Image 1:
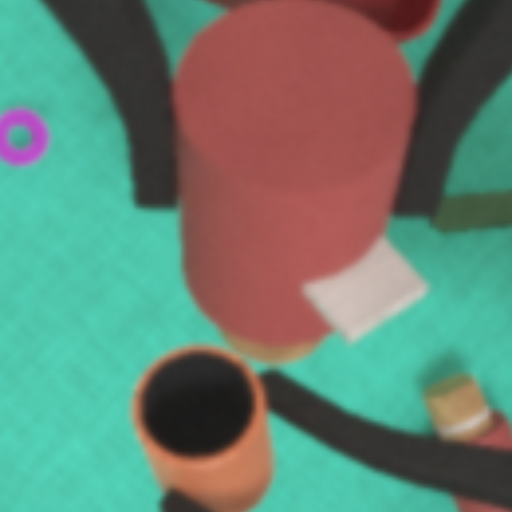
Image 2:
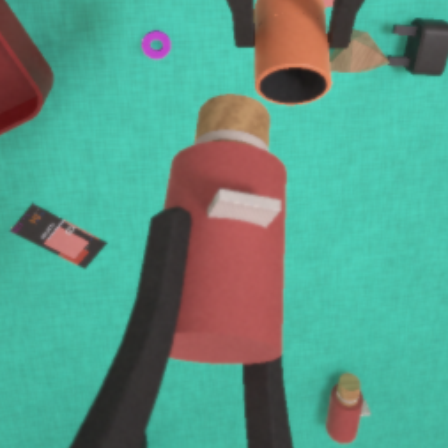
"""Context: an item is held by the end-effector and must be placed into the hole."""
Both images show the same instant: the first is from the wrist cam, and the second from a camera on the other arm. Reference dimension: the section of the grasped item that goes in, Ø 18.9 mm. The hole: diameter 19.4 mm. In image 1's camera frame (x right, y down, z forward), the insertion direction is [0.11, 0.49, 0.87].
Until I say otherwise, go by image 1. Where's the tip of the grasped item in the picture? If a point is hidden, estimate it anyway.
[272, 312]
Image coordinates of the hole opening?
[197, 403]
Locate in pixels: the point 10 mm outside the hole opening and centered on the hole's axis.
[190, 378]
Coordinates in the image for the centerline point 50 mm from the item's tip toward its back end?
[291, 125]
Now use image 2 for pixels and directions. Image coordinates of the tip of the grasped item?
[234, 114]
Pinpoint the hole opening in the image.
[293, 86]
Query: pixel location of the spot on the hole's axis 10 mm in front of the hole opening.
[294, 117]
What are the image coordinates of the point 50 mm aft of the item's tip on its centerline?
[214, 313]
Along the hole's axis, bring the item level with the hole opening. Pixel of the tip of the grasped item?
[235, 78]
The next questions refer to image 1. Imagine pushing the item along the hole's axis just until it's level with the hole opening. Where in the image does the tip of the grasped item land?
[276, 343]
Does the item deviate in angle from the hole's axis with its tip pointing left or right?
Left
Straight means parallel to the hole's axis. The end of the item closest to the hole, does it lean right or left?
It leans left.
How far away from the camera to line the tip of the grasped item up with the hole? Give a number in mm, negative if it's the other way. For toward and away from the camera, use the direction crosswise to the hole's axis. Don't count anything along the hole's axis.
-8
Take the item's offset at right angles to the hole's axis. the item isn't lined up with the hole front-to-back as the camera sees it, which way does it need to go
forward, toward the camera
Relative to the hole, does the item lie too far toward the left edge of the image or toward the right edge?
It lies too far toward the right edge.
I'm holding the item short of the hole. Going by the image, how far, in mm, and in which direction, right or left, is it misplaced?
15 mm, right
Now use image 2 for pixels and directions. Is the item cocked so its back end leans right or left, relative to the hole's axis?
Left
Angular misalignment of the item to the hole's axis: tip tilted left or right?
Right
